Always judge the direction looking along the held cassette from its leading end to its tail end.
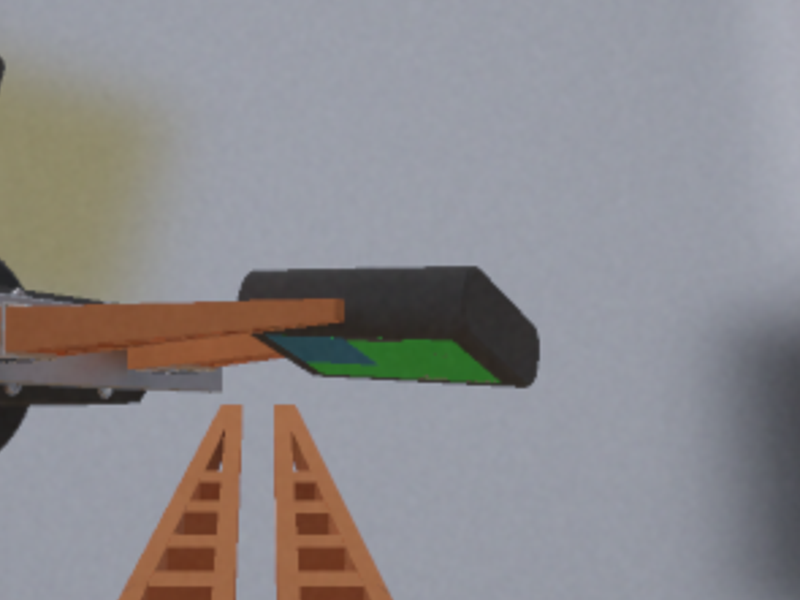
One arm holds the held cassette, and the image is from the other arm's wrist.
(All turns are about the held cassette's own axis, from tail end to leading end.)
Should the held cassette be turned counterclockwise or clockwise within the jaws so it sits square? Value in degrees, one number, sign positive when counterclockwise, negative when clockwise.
16.7

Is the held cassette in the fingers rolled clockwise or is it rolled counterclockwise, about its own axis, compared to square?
Clockwise
